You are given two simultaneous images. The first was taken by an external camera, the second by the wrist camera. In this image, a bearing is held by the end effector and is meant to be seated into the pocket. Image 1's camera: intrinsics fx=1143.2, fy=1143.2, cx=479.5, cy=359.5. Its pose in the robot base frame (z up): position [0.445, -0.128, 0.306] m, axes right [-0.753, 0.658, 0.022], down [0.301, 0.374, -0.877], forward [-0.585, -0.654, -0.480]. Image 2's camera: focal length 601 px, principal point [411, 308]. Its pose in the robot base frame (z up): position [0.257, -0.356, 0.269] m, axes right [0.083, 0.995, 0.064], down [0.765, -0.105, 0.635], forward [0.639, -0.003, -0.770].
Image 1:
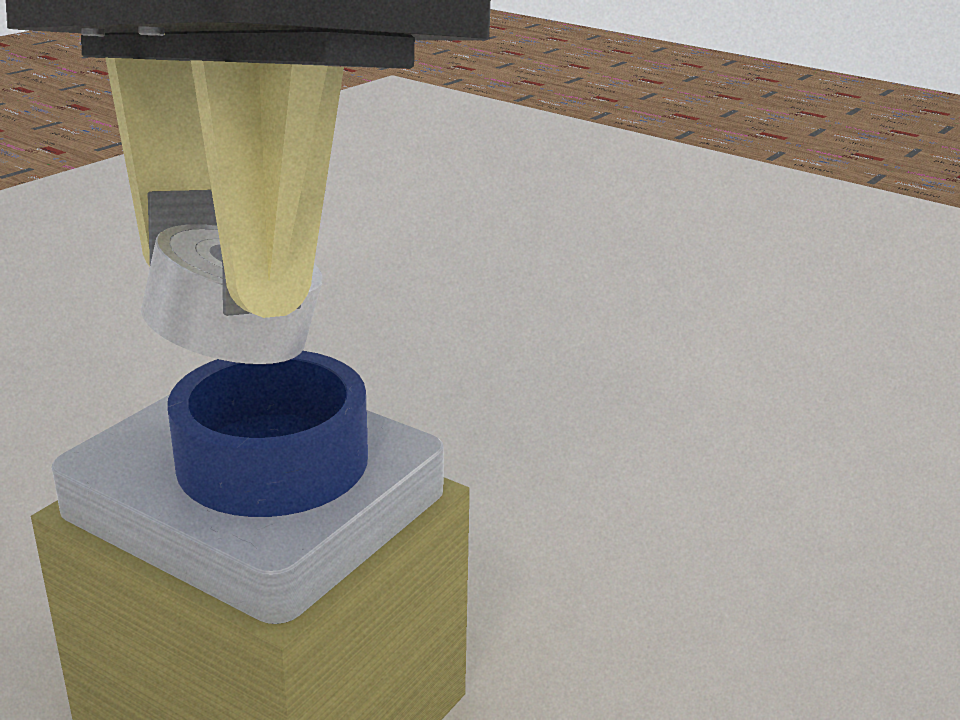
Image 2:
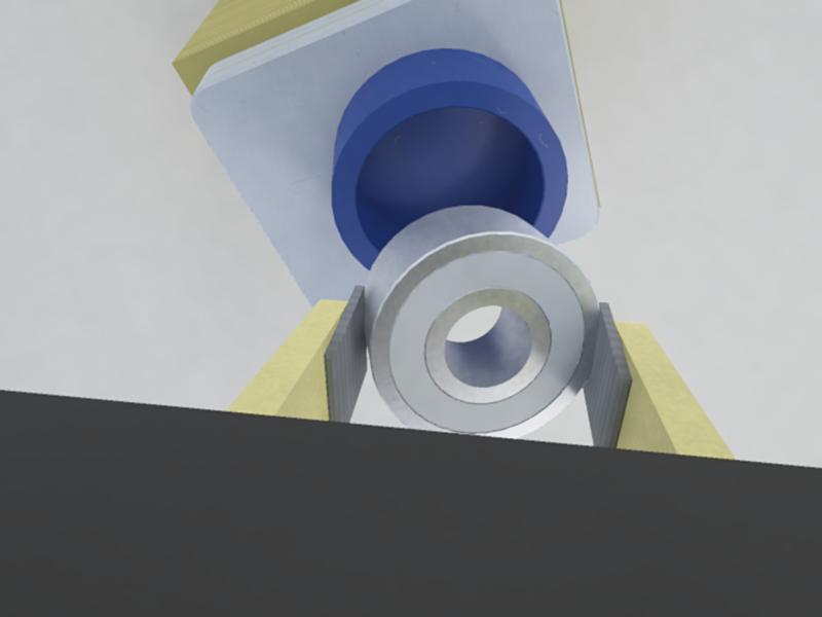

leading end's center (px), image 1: [224, 325]
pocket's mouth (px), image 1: [267, 395]
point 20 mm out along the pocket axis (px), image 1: [262, 323]
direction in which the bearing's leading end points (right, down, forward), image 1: [-0.30, 0.88, 0.37]
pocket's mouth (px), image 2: [450, 200]
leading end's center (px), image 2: [464, 306]
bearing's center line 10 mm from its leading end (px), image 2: [477, 328]
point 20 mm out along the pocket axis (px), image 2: [462, 255]
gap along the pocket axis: 22.6 mm
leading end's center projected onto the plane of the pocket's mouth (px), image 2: [450, 240]
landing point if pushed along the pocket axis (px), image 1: [232, 407]

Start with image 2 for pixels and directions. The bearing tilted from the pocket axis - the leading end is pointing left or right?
left

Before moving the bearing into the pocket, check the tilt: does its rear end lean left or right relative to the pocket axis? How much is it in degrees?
8 degrees right

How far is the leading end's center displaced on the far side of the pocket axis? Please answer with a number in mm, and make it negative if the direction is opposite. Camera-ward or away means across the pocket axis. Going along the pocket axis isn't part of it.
9.7

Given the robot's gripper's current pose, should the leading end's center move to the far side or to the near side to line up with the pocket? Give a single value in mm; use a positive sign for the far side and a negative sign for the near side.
-9.7

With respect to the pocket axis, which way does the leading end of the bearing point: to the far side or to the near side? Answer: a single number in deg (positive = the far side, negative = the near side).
15

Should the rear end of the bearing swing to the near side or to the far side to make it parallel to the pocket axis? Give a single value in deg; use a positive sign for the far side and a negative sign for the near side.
15

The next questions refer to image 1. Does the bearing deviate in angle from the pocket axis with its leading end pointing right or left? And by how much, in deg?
17 degrees left

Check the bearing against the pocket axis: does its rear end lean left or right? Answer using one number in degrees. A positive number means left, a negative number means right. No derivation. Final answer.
-17
